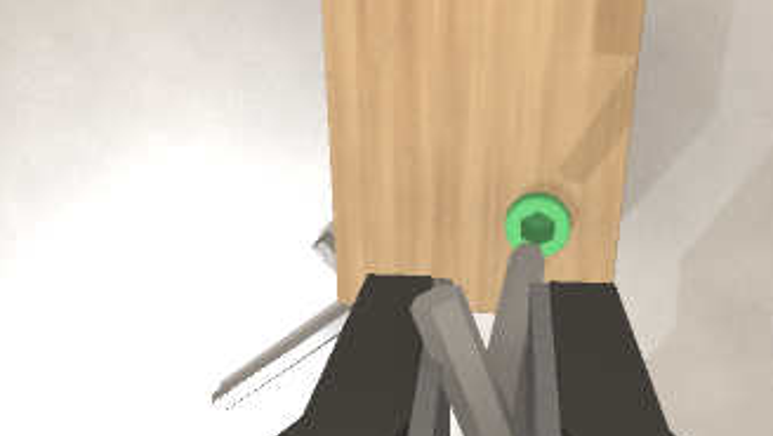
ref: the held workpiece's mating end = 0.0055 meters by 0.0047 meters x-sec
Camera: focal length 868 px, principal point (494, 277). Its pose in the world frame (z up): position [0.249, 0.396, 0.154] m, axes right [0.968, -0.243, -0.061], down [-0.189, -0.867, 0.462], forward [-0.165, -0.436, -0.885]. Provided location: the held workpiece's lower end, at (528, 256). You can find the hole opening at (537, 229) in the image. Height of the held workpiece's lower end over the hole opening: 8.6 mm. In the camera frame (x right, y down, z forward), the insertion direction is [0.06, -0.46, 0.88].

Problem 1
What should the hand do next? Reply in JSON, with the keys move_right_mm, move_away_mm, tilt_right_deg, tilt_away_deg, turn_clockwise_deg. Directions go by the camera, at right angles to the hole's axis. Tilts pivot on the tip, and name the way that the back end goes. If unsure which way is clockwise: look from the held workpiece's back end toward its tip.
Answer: {"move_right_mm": 1.3, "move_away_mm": -0.8, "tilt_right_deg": 3, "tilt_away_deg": 3, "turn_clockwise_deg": 22}
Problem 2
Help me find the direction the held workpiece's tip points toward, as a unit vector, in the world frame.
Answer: [0.03, -0.06, -1.00]
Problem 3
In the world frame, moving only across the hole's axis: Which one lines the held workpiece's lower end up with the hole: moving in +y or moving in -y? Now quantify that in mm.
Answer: 0 mm
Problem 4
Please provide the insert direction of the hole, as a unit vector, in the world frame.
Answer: [0.00, 0.00, -1.00]
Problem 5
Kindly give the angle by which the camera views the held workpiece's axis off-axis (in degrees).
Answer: 23°
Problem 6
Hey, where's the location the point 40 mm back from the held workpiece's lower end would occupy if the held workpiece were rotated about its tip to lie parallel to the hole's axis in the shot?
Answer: (518, 415)
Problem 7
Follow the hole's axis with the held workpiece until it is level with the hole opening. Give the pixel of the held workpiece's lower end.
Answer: (529, 233)
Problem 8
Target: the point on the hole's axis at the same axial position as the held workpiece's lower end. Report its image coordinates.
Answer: (536, 252)
